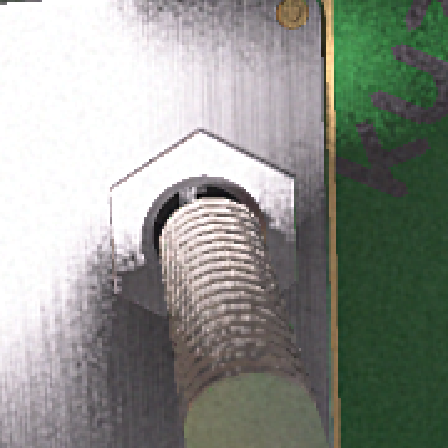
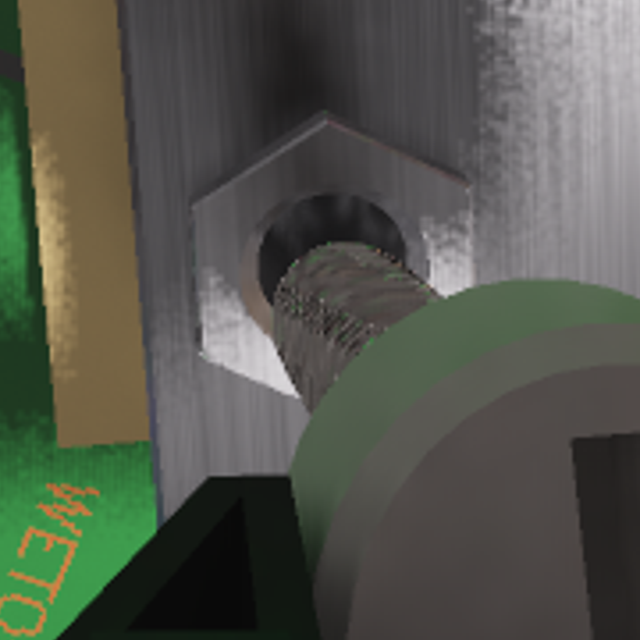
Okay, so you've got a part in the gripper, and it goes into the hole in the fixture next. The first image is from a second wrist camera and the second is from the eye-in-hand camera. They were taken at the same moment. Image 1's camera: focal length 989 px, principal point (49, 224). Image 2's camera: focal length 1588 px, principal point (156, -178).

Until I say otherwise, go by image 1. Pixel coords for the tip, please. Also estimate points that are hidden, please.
(209, 240)

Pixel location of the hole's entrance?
(203, 236)

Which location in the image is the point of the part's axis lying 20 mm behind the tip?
(225, 312)

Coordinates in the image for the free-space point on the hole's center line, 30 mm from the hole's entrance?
(230, 281)

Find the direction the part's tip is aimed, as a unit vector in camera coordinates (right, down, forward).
[0.03, -0.48, 0.88]

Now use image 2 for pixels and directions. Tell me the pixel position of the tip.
(346, 318)

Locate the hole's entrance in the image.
(335, 273)

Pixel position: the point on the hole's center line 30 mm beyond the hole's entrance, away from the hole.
(384, 431)

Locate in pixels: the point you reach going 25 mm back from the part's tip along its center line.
(390, 370)

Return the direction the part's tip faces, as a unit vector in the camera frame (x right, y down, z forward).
[-0.03, 0.13, 0.99]

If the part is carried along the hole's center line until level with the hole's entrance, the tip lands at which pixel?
(335, 282)

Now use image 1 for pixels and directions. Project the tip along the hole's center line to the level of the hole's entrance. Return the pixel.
(203, 230)

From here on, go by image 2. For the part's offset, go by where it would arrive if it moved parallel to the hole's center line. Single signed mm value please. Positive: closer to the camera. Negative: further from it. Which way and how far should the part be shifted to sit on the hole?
1.0

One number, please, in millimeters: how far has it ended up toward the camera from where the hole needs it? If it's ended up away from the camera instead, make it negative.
-1.0 mm

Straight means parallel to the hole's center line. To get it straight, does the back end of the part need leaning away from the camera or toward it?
Away from the camera

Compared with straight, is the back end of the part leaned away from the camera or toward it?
Toward the camera

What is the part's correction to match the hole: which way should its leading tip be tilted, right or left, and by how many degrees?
Right, 5 degrees

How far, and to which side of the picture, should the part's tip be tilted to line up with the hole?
5° to the right
